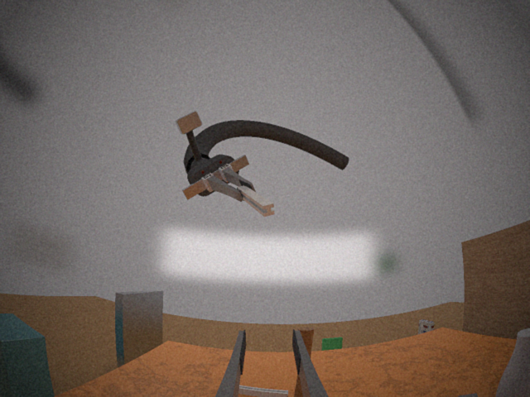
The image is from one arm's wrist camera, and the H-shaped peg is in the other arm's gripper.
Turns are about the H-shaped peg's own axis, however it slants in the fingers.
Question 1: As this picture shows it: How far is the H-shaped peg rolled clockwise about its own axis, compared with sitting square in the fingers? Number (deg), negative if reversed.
18

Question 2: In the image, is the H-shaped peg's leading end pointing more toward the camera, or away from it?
Toward

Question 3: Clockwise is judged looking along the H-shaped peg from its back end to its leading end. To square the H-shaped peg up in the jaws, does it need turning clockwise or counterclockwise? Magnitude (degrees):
Clockwise, 18°
